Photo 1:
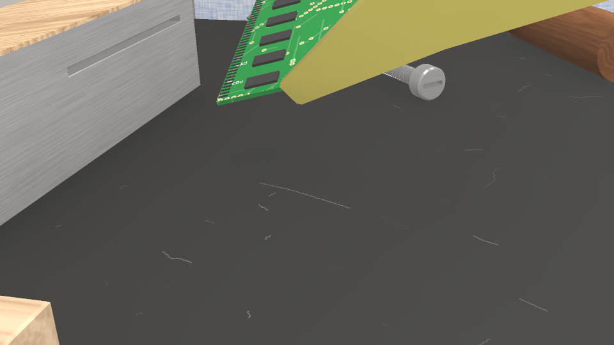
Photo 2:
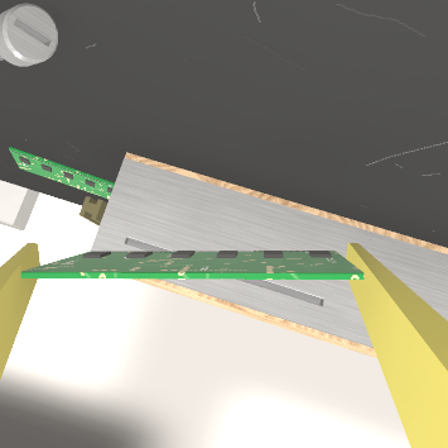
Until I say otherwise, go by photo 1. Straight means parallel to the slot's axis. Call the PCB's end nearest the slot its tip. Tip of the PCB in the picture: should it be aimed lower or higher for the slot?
higher

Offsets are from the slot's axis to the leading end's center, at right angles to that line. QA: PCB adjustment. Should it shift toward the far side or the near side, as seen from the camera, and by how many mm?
Near side, 7.0 mm

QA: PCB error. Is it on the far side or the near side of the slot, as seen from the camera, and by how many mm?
Far side, 7.0 mm

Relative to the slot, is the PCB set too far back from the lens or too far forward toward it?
Too far back from the lens, 7.0 mm.

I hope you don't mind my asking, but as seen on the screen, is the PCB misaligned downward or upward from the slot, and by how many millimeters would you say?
Upward, 2.0 mm

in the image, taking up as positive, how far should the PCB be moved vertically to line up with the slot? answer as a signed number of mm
-2.0 mm

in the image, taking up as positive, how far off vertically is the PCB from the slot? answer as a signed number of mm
+2.0 mm

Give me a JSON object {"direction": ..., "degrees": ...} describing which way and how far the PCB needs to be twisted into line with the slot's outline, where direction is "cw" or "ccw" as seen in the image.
{"direction": "cw", "degrees": 17}
